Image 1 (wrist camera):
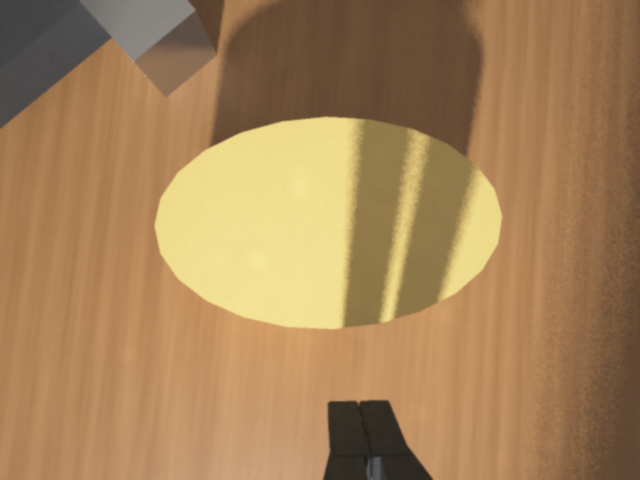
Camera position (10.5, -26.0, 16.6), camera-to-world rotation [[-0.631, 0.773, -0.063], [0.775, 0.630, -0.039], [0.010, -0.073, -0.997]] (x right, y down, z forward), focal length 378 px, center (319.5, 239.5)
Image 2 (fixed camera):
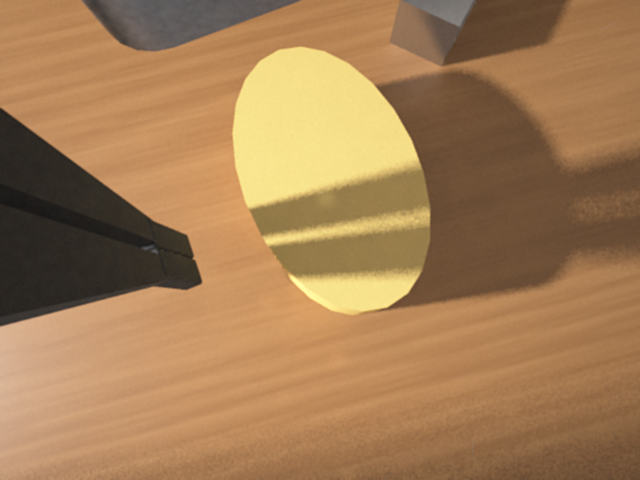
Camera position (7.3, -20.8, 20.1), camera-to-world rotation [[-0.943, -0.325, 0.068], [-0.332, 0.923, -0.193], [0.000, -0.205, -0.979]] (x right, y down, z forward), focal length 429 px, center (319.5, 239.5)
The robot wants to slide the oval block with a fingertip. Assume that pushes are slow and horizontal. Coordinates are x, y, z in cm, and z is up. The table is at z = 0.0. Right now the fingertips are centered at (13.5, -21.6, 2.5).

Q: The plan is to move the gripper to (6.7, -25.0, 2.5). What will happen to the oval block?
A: It slides, and turns counterclockwise by about 35° (seen from above).
